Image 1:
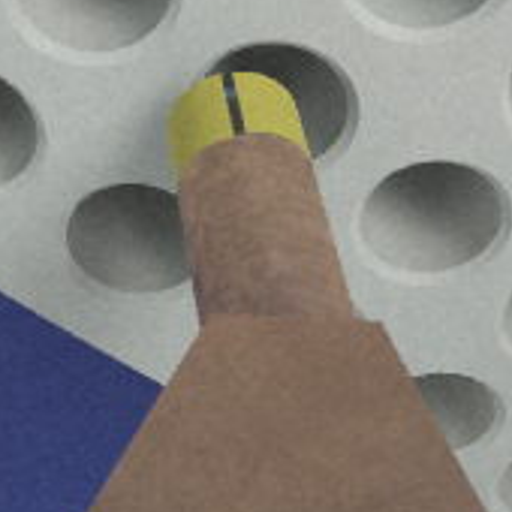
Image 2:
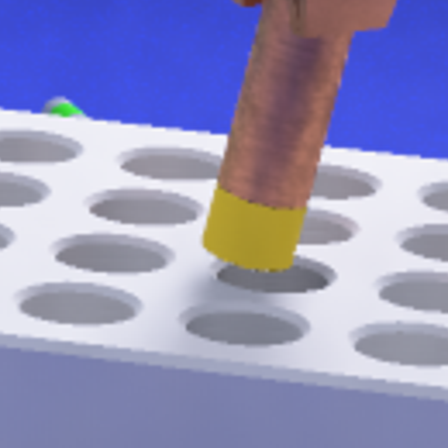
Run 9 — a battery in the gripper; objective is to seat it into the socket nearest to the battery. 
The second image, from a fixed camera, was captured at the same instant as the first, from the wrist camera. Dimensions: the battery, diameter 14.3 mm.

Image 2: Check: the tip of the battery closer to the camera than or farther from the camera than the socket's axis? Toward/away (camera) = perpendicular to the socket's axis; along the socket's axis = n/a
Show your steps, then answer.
Image 2: tip at [245, 254], socket at [273, 272]
Image 1: tip at [231, 121], socket at [271, 115]
Let g be the gap along the axis, d the offset away from image 2's camera, and s the offset to the right in image 2
s ≈ -4.3 mm
In image 2 it looks 2.3 mm out along the axis: 0.95 g + 0.31 d = 2.3
In image 1 it looks 0.6 mm out along the axis: 0.57 g - 0.69 d + 0.45 s = 0.6
Solving: g = 2.9 mm, d = -1.3 mm
So: closer

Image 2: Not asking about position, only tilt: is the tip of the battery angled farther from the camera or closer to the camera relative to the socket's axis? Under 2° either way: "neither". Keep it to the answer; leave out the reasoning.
neither

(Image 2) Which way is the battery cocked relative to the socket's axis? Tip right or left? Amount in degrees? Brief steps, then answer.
Tip at [245, 254]
30 mm back along its center line: [295, 68]
If it were straight, that would be at [260, 63]
The difference has a component of 35.1 px right
At about 6.65 px/mm, that's 35.1 / 6.65 = 5.3 mm
Its back end leans asin(5.3 / 30) = 10° that way, so its tip points left
So: left, 10°
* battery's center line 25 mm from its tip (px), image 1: [270, 291]
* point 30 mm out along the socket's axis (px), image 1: [276, 300]
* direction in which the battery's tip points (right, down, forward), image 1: [-0.22, -0.57, 0.79]
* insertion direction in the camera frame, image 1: [-0.08, -0.50, 0.86]
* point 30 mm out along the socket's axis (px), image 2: [287, 81]
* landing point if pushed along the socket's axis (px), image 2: [244, 272]
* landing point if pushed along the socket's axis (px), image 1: [232, 106]
